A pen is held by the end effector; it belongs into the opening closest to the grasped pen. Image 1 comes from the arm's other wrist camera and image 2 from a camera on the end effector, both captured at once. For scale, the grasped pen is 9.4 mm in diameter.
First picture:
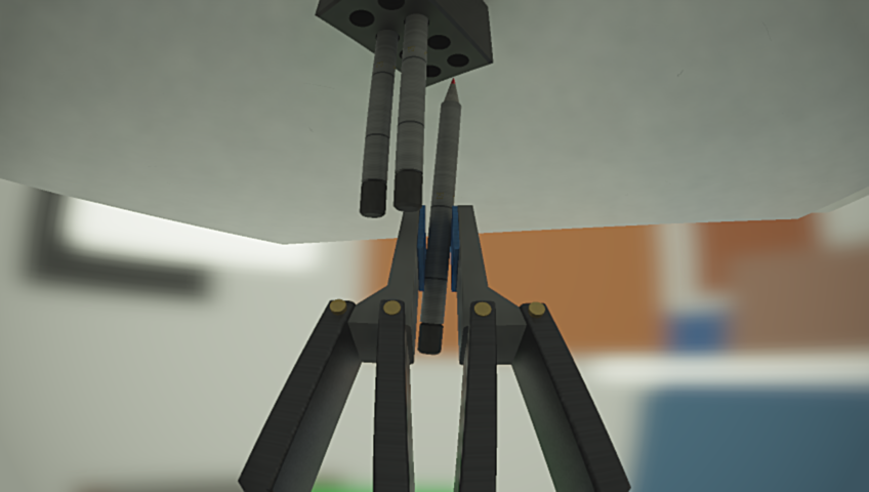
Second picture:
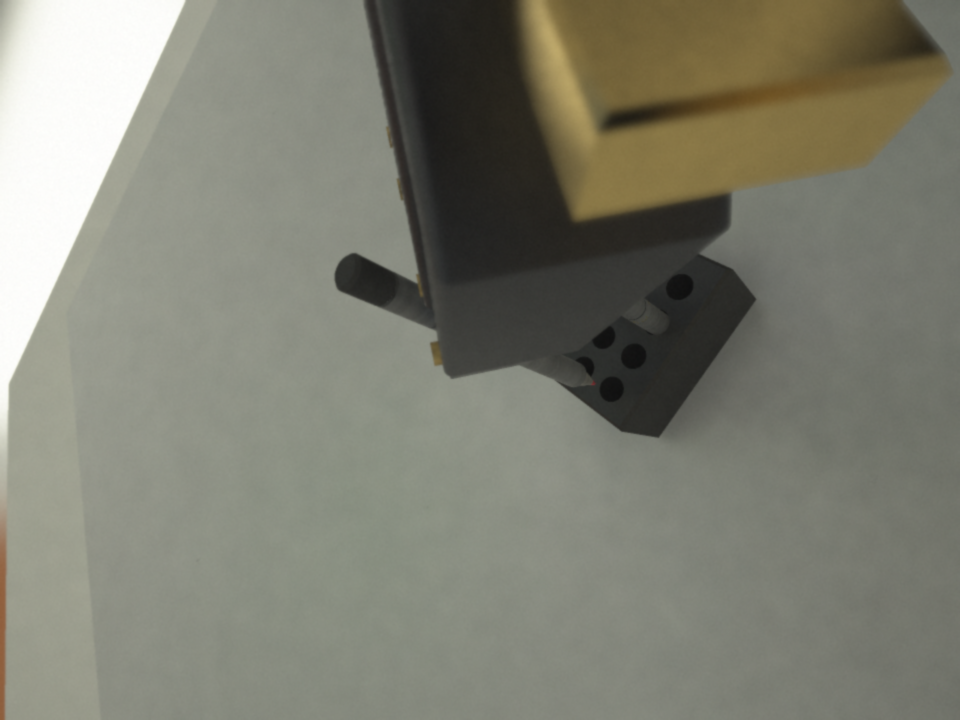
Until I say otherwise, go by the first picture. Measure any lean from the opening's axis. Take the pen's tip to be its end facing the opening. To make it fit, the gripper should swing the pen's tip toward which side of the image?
Left
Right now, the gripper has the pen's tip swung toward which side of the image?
Right
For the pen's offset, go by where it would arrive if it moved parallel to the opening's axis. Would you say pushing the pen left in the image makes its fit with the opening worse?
Yes
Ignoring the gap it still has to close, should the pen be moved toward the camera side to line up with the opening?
Yes
